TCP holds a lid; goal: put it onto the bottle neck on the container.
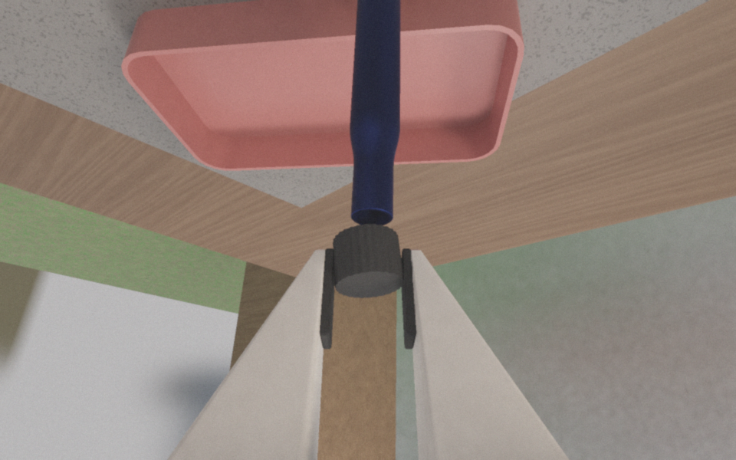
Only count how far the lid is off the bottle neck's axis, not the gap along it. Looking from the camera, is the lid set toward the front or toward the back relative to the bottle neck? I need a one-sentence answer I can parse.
It is set toward the back.
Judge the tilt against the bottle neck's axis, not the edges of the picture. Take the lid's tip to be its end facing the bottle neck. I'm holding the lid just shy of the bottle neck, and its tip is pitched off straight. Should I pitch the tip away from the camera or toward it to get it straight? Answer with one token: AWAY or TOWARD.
TOWARD
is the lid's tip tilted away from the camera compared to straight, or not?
yes
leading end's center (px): (365, 240)
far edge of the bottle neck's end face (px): (371, 226)
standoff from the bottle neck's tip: 2.6 mm
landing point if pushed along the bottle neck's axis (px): (365, 232)
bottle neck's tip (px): (371, 218)
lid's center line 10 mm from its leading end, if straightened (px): (364, 274)
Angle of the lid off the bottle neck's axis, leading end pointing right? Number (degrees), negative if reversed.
-6.7
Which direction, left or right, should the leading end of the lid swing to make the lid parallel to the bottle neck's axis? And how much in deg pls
right, 6.7°
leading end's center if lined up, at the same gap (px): (371, 227)
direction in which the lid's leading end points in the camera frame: [-0.08, -0.87, 0.49]
